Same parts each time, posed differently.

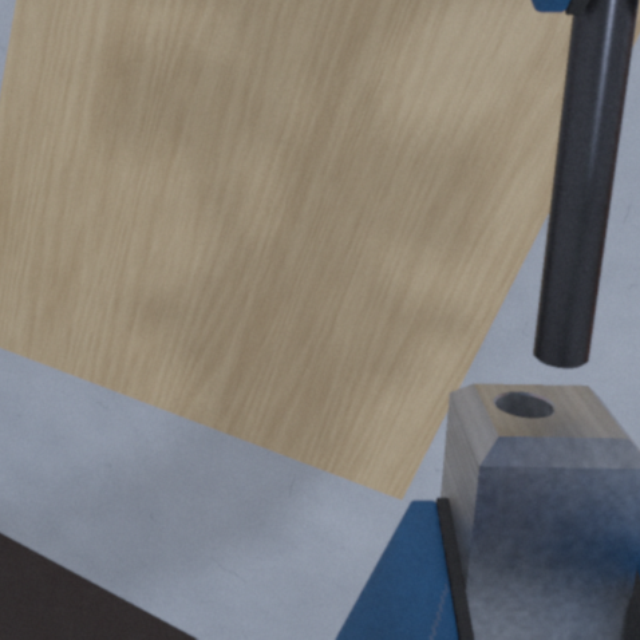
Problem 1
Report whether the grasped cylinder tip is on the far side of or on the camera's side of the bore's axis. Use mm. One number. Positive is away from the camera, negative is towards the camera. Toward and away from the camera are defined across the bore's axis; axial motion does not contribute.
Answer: 2.7
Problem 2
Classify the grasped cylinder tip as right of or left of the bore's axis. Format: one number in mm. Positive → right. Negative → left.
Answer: 3.2
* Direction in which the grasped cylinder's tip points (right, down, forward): [-0.02, 0.95, 0.32]

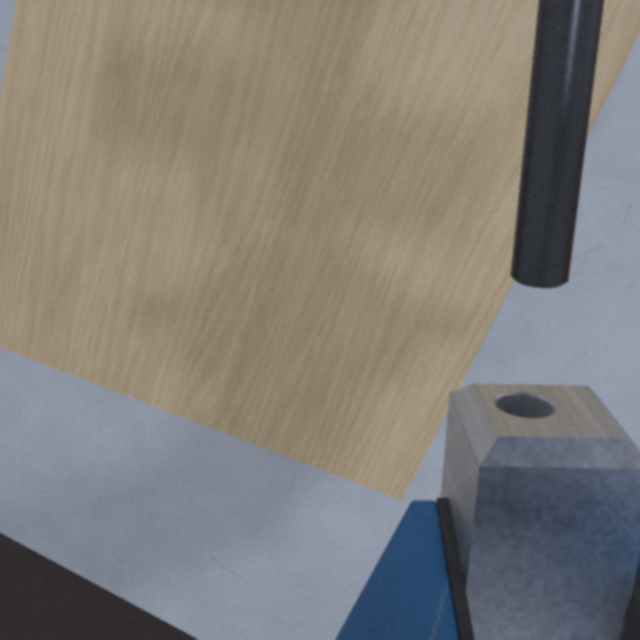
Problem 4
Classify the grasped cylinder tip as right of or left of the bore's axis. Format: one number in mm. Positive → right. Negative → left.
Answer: -0.1
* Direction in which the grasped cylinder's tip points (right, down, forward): [-0.01, 0.94, 0.34]

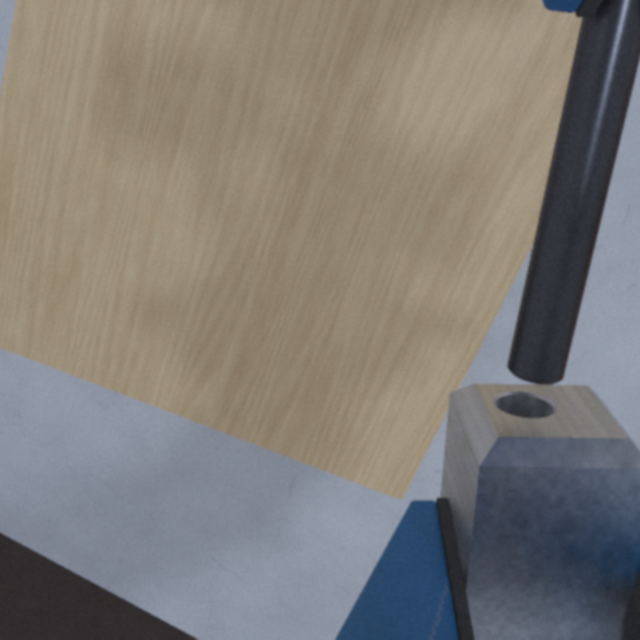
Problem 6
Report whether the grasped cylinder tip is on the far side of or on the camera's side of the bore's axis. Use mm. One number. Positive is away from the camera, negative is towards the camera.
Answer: -2.1
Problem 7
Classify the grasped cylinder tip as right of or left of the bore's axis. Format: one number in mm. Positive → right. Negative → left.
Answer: 0.6
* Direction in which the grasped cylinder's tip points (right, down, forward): [-0.12, 0.94, 0.32]

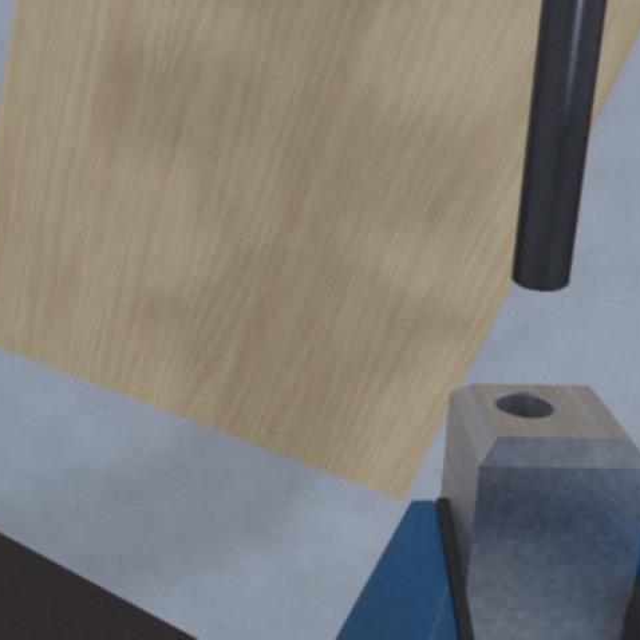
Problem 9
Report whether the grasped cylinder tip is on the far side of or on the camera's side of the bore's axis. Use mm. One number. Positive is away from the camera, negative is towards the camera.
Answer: 0.0
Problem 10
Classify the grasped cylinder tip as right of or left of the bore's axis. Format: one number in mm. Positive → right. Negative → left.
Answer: 0.0
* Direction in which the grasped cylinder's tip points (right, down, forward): [-0.02, 0.94, 0.34]

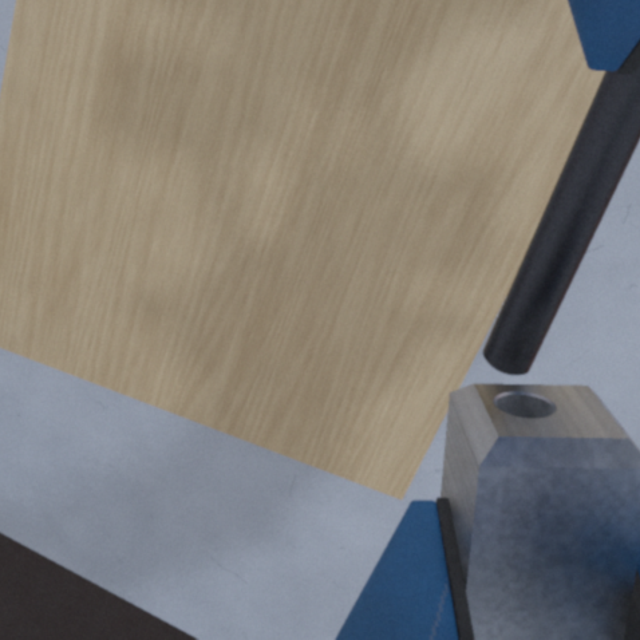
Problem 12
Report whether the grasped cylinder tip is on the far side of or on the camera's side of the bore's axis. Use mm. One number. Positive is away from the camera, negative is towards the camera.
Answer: 9.6
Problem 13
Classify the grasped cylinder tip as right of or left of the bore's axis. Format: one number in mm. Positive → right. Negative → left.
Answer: -2.8
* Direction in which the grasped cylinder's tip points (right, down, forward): [-0.25, 0.83, 0.50]

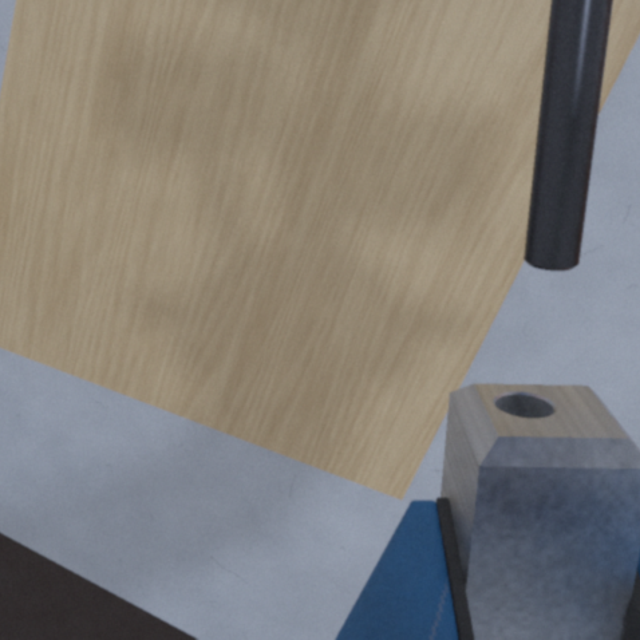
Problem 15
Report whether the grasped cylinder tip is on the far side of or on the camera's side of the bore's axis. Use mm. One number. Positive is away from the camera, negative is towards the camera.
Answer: 6.8
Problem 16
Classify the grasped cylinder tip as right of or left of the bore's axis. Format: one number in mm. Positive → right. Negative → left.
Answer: 0.9
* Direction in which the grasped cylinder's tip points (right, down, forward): [-0.01, 0.94, 0.34]
